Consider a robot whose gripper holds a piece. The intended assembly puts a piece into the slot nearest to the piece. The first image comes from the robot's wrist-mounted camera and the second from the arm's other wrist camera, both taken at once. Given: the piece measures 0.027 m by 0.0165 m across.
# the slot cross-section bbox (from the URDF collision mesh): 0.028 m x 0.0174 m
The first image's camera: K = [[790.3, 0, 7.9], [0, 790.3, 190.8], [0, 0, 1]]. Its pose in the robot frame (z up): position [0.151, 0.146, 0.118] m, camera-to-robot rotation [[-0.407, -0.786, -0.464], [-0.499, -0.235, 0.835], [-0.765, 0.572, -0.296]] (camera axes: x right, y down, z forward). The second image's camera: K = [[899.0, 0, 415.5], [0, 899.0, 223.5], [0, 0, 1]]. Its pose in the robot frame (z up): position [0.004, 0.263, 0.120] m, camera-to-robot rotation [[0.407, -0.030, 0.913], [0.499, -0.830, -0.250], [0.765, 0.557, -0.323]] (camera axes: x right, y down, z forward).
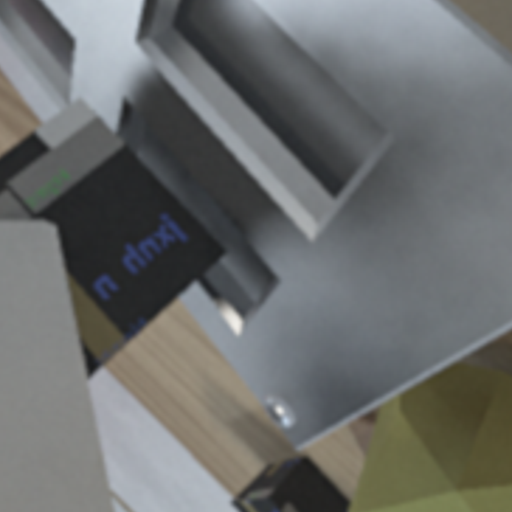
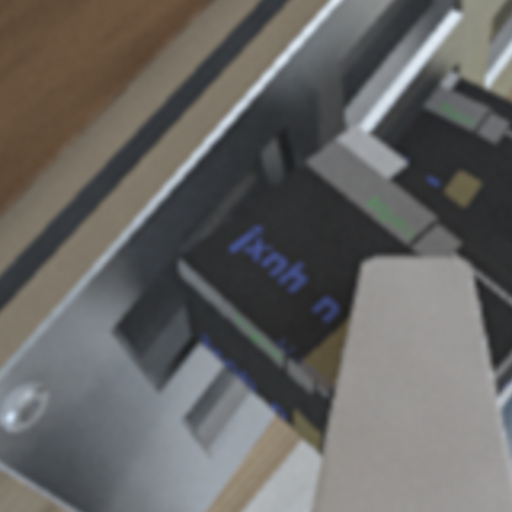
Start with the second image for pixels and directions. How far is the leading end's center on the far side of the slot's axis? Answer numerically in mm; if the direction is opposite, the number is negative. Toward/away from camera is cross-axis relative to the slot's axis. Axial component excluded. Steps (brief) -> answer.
The second image: leading end at x=271, y=226, slot at x=221, y=262
The first image: leading end at x=134, y=195, slot at x=182, y=217
Let g be the gap along the axis, d the offset away from the second image's camera, and s the offset downward in the second image
s ≈ -6.6 mm
In the second image it looks 2.7 mm out along the axis: 0.91 g + 0.42 d + 0.01 s = 2.7
In the first image it looks 3.8 mm out along the axis: 0.91 g - 0.33 d - 0.23 s = 3.8
Solving: g = 2.7 mm, d = 0.6 mm
Answer: +0.6
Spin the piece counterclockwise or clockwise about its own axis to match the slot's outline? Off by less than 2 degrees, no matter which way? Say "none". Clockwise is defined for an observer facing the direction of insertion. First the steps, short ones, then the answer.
Across its leading end, its midline runs from x=182, y=296 to x=349, y=165
Matched to the slot, that would run from x=185, y=305 to x=350, y=155
So it's rolled about 9° clockwise
Answer: Counterclockwise
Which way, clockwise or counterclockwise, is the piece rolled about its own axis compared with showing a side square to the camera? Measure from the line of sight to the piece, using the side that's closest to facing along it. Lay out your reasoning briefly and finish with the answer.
Across its leading end, its midline runs from x=182, y=296 to x=349, y=165
Square to the camera, that would run from x=194, y=314 to x=345, y=141
So it's rolled about 26° clockwise
Answer: Clockwise
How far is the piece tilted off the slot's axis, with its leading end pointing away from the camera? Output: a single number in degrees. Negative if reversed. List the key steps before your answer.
If it were straight, the piece would be seen about 66° from end-on
It's seen about 66° from end-on
Its tail end leans 66 - 66 = 0°
Answer: 0
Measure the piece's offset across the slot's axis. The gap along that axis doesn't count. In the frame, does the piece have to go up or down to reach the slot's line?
It has to go down in the frame.
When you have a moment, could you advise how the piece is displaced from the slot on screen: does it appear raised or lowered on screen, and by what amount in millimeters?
Raised, 6.6 mm
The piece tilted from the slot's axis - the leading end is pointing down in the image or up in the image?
Up
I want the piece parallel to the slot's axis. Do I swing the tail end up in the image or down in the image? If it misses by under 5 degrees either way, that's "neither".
Up
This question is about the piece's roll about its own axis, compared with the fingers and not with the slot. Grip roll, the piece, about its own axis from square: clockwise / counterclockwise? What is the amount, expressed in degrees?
10 degrees clockwise
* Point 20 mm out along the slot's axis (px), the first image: x=56, y=294
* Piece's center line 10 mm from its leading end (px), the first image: x=82, y=239
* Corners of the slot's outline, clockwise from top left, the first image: x=127, y=105, x=272, y=276, x=235, y=325, x=113, y=172
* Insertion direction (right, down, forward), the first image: [0.85, -0.47, 0.24]
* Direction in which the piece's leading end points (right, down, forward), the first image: [0.75, -0.57, 0.35]
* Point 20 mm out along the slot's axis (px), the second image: x=362, y=346
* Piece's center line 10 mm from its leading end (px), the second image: x=332, y=278
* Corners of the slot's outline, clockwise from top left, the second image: x=281, y=136, x=300, y=212, x=163, y=384, x=119, y=326
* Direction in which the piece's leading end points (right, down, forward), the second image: [-0.75, -0.60, 0.29]
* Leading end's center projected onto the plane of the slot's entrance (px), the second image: x=252, y=216
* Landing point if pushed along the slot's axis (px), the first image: x=151, y=186
